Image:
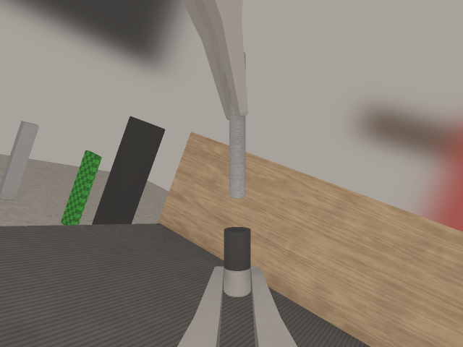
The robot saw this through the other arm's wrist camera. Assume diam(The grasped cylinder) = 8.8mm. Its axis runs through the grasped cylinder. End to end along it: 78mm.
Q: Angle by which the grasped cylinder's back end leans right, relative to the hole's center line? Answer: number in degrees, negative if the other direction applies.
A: 0
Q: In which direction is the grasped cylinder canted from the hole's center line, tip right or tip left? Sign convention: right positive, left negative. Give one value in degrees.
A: 0
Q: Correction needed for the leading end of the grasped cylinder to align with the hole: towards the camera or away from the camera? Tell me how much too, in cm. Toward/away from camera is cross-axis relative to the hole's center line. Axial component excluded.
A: Unclear from this view: somewhere between 0.60 cm towards and 0.50 cm away. I'd look again from closer, or from another side.
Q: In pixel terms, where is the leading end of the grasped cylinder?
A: (237, 197)
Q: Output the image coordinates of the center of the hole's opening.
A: (237, 229)
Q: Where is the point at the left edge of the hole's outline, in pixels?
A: (228, 229)
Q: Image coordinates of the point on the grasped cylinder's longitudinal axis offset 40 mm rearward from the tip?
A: (237, 124)
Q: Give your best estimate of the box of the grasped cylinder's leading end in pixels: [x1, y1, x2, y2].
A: [230, 197, 244, 198]
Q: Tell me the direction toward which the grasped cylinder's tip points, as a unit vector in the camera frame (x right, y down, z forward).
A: [0.00, 1.00, 0.05]
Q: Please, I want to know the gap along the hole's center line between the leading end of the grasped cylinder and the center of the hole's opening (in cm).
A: 1.75 cm
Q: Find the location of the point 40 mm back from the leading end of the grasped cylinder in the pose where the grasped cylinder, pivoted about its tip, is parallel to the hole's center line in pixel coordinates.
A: (237, 124)
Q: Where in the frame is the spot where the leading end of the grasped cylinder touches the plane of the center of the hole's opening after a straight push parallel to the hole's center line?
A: (237, 229)
